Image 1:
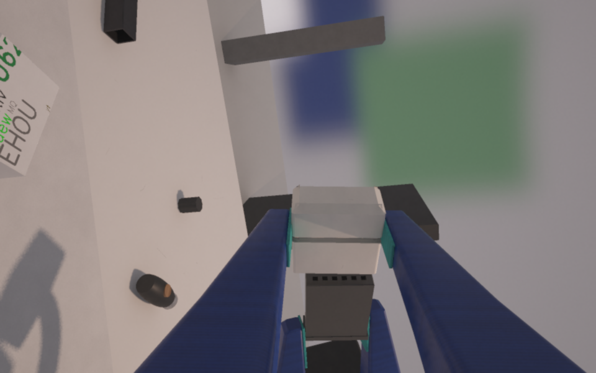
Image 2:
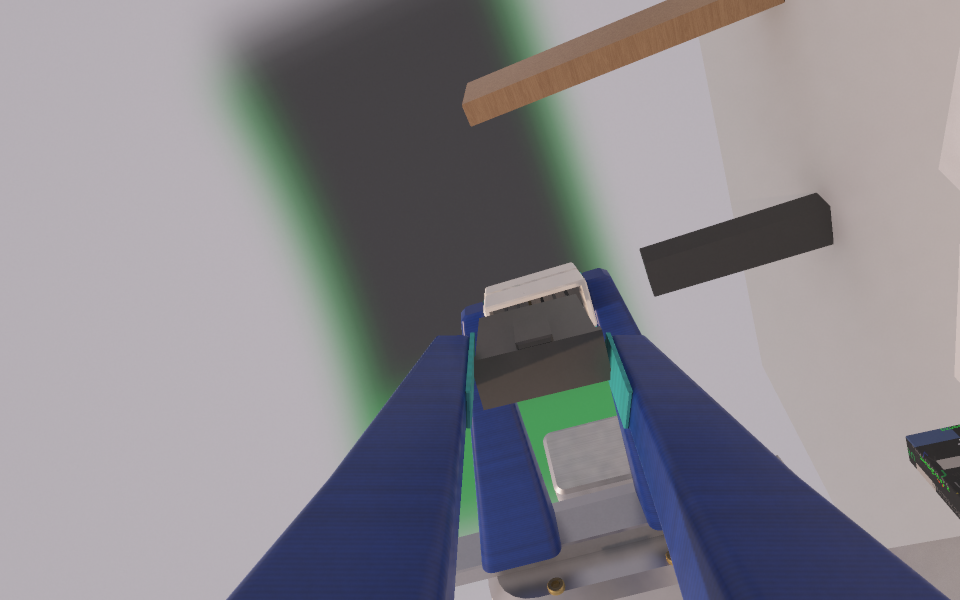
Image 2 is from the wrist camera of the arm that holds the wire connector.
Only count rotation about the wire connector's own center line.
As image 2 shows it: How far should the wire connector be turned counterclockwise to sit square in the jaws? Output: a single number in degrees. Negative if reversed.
-14
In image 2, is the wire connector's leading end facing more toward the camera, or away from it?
away
